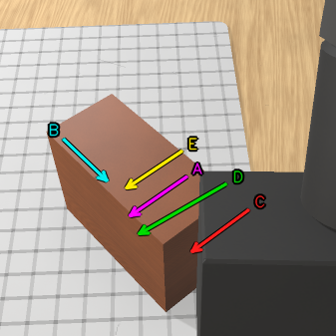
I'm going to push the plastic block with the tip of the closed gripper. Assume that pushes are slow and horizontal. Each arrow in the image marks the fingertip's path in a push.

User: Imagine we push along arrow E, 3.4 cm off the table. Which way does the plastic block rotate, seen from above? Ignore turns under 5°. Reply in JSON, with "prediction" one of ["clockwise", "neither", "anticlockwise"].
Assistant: {"prediction": "anticlockwise"}
